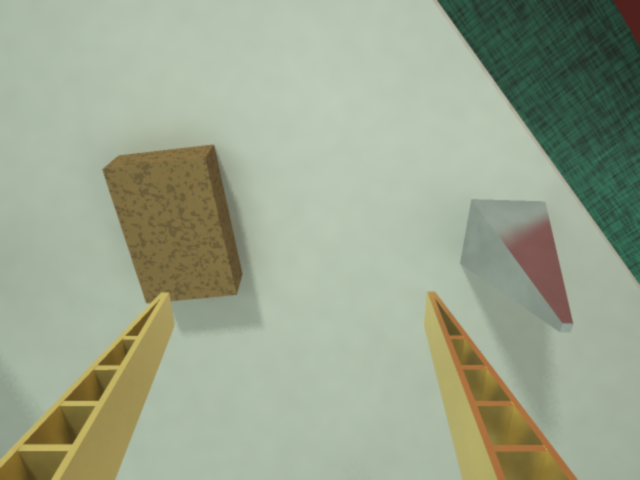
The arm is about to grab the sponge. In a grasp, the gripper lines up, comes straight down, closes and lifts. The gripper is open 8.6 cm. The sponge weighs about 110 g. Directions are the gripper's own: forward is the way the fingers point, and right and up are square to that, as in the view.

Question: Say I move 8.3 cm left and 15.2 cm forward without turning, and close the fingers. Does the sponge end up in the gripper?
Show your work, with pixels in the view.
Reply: Open fingertips: (103, 166) and (244, 165)
Their height above the table: 0.6 cm
Way in: clear.
The fingers overlap it by 2.0 cm from their tips.
Width at the pads: 6.0 cm
Once gripped, the pads press on it head-on.
Weight: about 110 g
Center of mass: (178, 226), 3.9 cm horizontally from the middle of where it's gripped
The pads can hold that.
Answer: Yes.

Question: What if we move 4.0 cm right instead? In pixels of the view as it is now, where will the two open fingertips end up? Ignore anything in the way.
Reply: (289, 308) and (544, 308)

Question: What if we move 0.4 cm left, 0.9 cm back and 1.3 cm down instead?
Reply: (159, 355) and (415, 355)

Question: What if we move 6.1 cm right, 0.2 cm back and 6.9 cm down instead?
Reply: (347, 457) and (566, 457)

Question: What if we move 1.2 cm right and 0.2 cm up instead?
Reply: (206, 304) and (461, 304)

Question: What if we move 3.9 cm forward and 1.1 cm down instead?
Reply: (200, 277) and (406, 276)

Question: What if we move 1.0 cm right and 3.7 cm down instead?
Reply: (213, 390) and (445, 390)

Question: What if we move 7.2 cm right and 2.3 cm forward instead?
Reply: (377, 273) and (606, 272)
